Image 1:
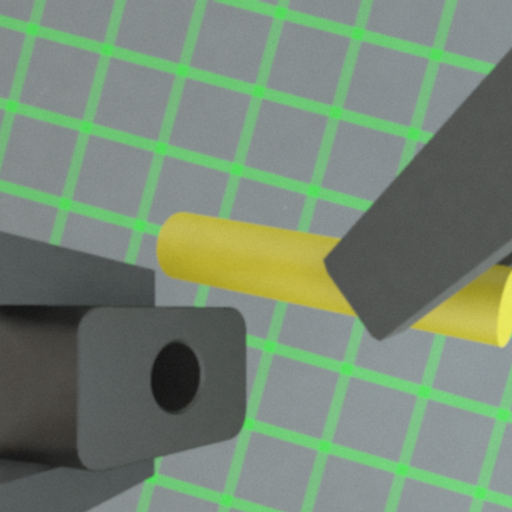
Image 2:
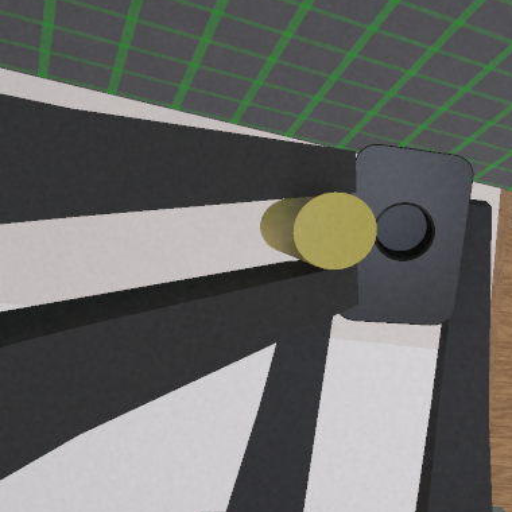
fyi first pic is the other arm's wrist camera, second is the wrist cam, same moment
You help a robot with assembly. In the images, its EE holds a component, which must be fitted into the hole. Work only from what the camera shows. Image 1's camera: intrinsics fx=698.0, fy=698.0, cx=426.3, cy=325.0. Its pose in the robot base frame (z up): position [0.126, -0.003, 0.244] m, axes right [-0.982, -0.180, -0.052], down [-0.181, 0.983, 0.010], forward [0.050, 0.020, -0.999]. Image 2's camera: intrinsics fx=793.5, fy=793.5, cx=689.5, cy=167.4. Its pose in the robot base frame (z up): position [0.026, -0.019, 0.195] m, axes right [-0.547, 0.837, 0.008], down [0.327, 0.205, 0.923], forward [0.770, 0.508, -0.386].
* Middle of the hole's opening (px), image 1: (179, 376)
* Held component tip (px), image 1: (180, 245)
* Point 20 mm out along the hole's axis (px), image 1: (304, 384)
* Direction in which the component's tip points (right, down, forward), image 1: [-0.92, -0.19, 0.33]
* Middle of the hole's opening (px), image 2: (404, 231)
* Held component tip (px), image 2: (290, 225)
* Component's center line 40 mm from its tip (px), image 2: (329, 229)
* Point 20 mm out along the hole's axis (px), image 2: (410, 240)
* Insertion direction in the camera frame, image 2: [-0.38, 0.01, 0.93]
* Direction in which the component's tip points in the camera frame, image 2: [-0.54, 0.05, 0.84]
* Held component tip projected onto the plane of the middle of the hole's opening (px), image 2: (291, 225)
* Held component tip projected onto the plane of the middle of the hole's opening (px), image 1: (174, 246)
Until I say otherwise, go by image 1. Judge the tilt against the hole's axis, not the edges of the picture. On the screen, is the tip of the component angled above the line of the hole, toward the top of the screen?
Yes
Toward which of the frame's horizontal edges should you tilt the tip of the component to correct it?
Toward the bottom edge
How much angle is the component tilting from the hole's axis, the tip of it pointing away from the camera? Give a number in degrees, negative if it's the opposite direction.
-4
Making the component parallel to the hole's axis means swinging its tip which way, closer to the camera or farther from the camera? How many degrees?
Farther, 4°
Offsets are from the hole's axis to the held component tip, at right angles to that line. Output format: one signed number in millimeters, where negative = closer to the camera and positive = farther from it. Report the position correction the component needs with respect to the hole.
1
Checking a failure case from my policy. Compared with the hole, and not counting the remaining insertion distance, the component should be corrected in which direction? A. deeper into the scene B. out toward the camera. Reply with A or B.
A
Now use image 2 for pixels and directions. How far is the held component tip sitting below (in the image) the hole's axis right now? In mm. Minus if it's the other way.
-2
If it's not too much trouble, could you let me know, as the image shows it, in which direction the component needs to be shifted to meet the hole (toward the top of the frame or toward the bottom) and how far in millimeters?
Toward the bottom of the frame, 2 mm
